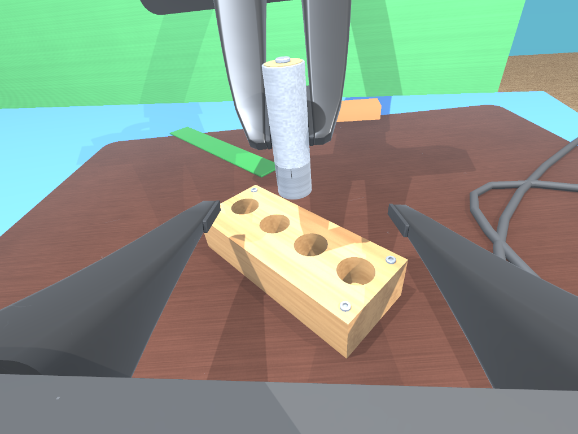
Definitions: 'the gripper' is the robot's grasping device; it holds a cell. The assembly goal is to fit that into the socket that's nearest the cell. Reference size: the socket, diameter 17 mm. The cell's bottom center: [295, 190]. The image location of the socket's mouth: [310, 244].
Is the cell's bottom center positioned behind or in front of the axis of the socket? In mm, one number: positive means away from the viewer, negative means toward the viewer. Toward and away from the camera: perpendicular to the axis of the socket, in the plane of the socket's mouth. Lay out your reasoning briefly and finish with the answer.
Bottom at [295, 190], socket at [310, 244]
Gap along the axis ≈ 33.4 mm
Pushed straight in, it lands at [300, 248]
Its miss has a component of 3.2 px toward the viewer
Scale that way ≈ 1.36 px/mm
Offset = 3.2 / 1.36 = 2.4 mm
Answer: -2.4
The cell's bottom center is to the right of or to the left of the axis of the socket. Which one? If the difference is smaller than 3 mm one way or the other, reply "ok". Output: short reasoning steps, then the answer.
Bottom at [295, 190], socket at [310, 244]
Gap along the axis ≈ 33.4 mm
Pushed straight in, it lands at [300, 248]
Its miss has a component of 10.6 px to the left
Scale that way ≈ 2.01 px/mm
Offset = 10.6 / 2.01 = 5.3 mm
Answer: Left
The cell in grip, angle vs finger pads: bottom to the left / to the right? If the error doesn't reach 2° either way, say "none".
none
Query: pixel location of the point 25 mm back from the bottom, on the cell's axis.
[289, 134]
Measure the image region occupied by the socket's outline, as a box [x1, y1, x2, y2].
[293, 233, 327, 256]
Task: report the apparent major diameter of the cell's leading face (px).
33 px
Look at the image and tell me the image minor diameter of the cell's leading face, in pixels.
18 px
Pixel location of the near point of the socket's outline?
[311, 256]
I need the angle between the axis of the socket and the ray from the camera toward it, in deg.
48°
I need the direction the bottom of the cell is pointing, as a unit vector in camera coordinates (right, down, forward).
[0.09, 0.80, 0.60]
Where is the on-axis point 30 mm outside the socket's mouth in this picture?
[307, 193]
